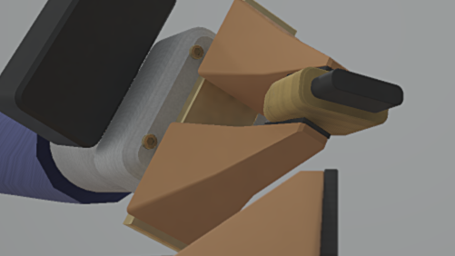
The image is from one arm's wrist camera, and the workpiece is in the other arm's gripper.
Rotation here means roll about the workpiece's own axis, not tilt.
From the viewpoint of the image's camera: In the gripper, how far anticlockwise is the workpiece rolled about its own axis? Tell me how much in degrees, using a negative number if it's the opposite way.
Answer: 17.0
